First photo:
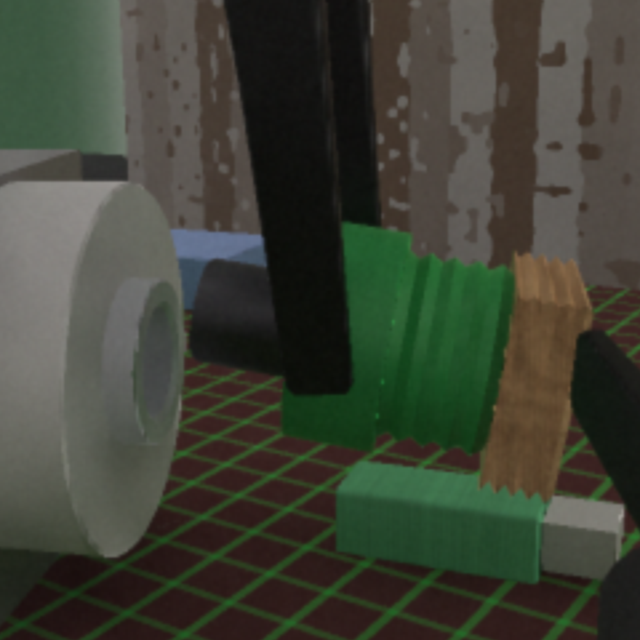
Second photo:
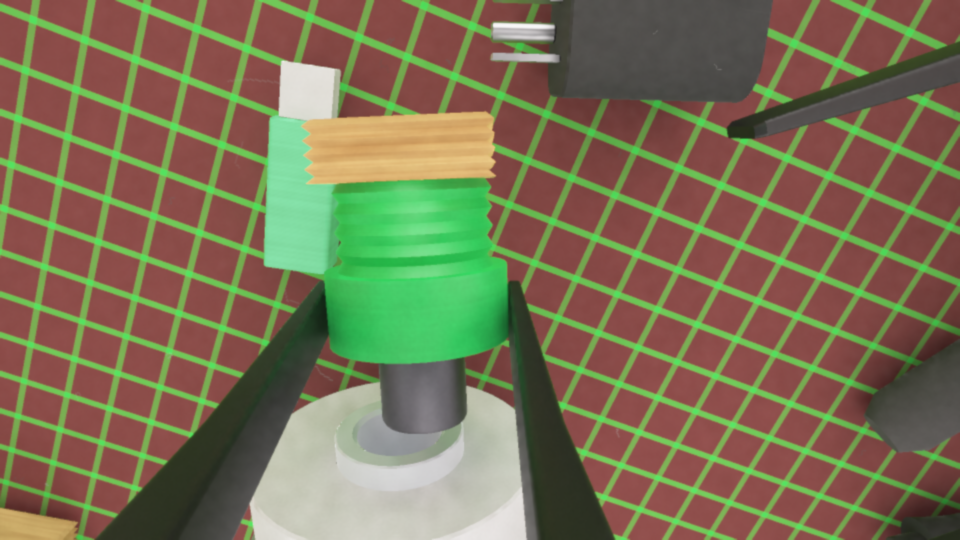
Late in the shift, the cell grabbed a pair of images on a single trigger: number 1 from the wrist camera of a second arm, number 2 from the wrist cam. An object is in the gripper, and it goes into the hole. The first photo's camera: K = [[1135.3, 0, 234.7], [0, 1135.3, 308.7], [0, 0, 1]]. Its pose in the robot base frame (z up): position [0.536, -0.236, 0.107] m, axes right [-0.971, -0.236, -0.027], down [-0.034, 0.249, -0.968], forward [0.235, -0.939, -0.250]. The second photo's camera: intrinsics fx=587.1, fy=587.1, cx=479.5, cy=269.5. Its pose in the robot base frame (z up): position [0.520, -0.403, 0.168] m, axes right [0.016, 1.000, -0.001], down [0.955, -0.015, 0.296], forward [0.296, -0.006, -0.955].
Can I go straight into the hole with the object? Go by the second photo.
Not yet. Tilt the object's tail end 9 degrees closer to the camera, pivoting on its tip. Move the object 0.0058 m left and 0.0131 m farther from the camera. Then push it straight in.
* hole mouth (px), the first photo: (161, 361)
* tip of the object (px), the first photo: (203, 309)
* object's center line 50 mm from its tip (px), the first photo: (501, 363)
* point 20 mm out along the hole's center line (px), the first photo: (270, 367)
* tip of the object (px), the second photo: (425, 417)
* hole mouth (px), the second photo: (399, 428)
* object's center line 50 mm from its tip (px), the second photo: (411, 176)
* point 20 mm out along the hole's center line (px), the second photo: (394, 350)
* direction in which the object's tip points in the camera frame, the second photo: [0.04, 0.99, 0.15]
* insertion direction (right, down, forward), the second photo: [0.02, 0.95, 0.30]
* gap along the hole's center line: 0.0102 m
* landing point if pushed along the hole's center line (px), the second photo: (427, 458)
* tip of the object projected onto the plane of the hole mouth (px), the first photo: (145, 306)
